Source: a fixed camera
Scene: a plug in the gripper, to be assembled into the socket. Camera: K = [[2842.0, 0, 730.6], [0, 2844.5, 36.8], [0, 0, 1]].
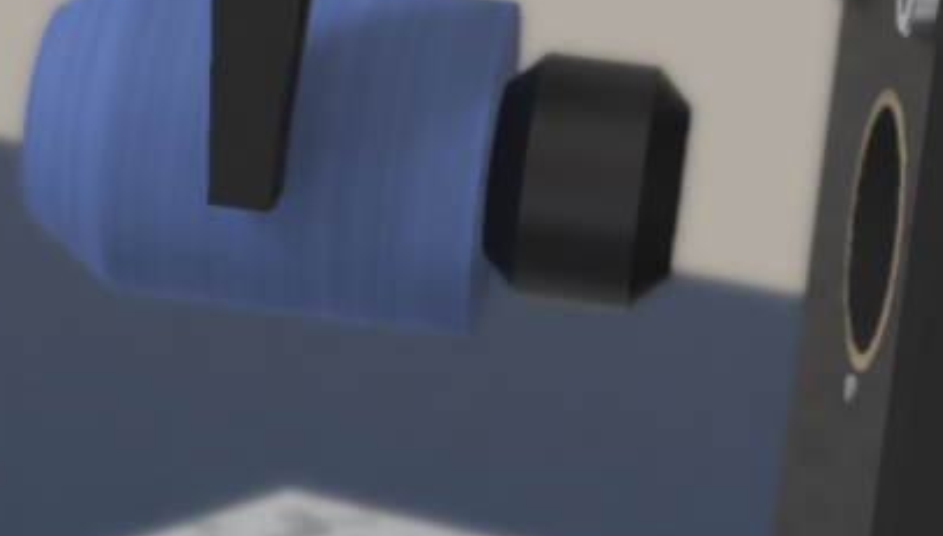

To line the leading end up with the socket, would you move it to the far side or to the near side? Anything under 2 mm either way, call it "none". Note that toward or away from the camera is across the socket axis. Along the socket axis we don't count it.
none
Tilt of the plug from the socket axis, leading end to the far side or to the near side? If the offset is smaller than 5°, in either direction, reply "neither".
near side
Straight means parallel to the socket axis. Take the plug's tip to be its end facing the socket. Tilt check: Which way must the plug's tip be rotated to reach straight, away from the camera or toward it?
The tip must be rotated 8° away from the camera.
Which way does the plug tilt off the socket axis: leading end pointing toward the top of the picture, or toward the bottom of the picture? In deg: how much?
down, 1°
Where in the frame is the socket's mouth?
(873, 229)
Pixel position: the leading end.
(682, 193)
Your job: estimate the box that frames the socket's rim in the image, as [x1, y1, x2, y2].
[848, 104, 901, 354]
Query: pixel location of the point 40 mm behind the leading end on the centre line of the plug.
(151, 123)
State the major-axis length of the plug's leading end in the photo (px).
174 px
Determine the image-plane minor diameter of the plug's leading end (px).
4 px
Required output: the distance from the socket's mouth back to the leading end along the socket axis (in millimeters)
14.9 mm
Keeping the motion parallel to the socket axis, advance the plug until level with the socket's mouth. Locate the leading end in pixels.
(877, 214)
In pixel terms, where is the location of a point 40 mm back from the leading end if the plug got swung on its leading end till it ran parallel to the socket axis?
(139, 133)
